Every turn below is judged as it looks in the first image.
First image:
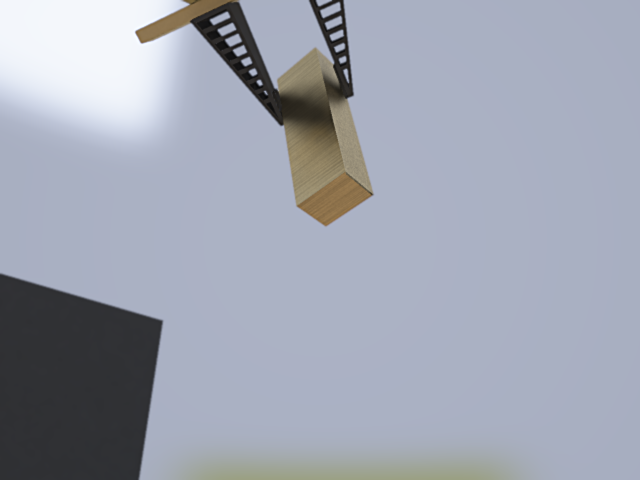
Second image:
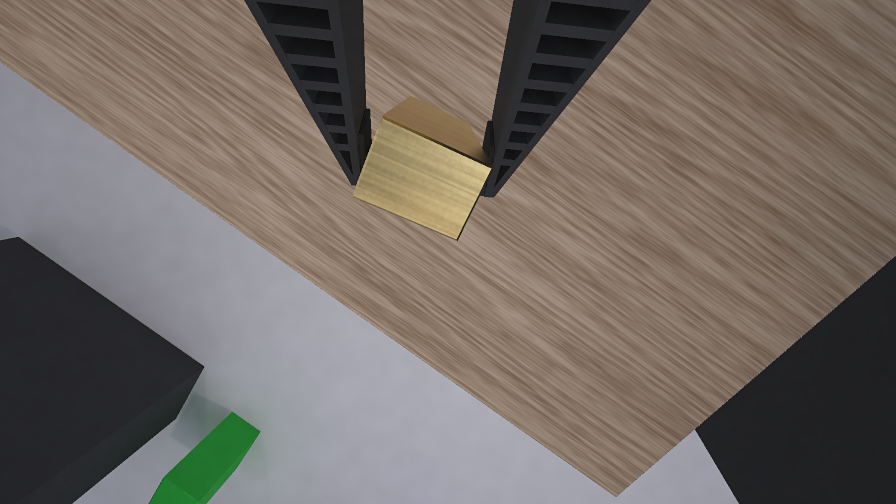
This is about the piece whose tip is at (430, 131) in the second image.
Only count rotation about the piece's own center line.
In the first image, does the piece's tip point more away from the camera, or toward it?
toward

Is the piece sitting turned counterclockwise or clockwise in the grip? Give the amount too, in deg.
counterclockwise, 18.9 degrees

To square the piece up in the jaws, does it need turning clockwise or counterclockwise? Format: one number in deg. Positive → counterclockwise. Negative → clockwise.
-18.9
